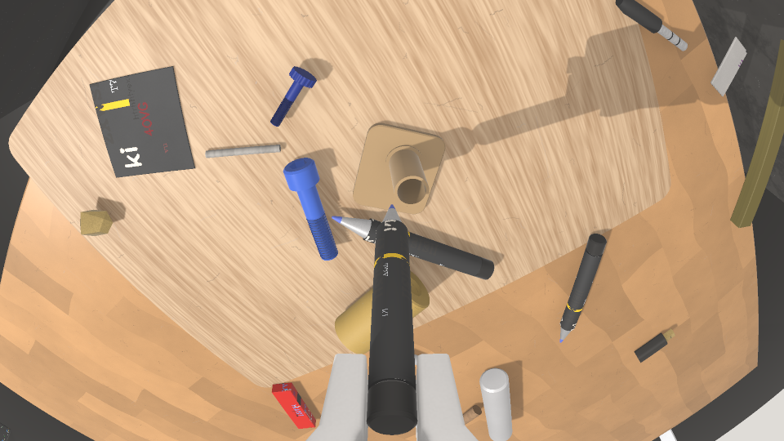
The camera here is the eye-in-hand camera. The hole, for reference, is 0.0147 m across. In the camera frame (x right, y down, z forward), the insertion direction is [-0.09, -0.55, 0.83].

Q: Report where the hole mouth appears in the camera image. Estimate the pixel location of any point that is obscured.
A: (411, 191)
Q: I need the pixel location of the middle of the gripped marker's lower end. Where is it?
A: (392, 205)
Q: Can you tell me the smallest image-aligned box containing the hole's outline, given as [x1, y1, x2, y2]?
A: [397, 178, 426, 204]
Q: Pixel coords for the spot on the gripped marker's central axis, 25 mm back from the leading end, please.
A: (392, 234)
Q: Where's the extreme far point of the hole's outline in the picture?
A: (414, 203)
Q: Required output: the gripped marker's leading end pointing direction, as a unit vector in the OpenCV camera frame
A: [0.00, -0.55, 0.84]
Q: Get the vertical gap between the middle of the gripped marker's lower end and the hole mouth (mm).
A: 6.9
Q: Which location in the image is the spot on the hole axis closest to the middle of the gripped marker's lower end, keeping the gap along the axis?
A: (413, 198)
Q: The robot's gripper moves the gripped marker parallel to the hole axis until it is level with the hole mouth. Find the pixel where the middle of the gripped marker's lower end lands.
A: (390, 198)
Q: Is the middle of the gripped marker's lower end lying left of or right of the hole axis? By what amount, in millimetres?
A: 11.1 mm left
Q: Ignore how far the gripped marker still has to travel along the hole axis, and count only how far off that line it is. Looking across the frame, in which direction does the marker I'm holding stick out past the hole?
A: To the left.
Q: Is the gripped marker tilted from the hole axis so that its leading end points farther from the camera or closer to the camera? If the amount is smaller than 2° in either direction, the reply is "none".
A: none
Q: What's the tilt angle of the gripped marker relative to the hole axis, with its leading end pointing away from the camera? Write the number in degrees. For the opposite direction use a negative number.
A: +1
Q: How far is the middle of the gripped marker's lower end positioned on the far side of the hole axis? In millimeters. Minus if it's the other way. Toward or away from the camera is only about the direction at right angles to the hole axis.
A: +1.4
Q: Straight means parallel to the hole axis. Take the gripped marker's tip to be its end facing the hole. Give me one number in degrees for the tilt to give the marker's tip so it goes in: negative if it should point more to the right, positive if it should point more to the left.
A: +5°
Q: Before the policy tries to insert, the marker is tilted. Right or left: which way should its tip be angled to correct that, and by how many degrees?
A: Left, 5 degrees
